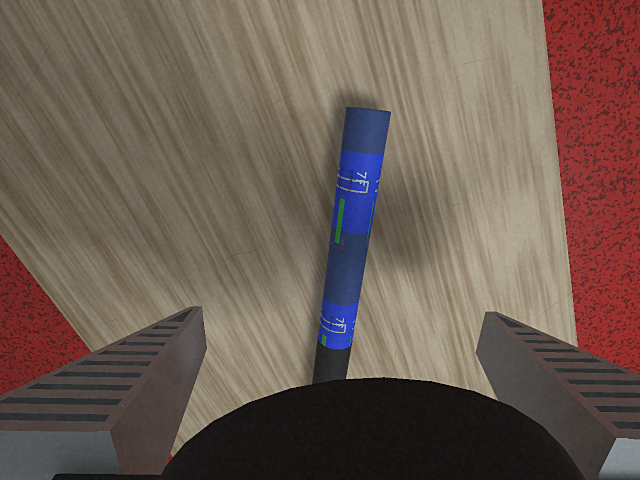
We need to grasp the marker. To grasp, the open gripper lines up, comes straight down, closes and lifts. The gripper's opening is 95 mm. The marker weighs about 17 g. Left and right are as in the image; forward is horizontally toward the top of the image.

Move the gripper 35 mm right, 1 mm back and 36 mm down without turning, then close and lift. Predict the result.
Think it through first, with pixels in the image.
Open fingertips: [308, 279] and [523, 283]
Their height above the table: 5 mm
Way in: clear.
The fingers overlap it by 11 mm from their tips.
Width at the pads: 15 mm
Once gripped, the pads press on it head-on.
Weight: about 17 g
Center of mass: [343, 282], 0 mm horizontally from the middle of where it's gripped
The pads can hold that.
Answer: It's held firmly, and lifts cleanly.
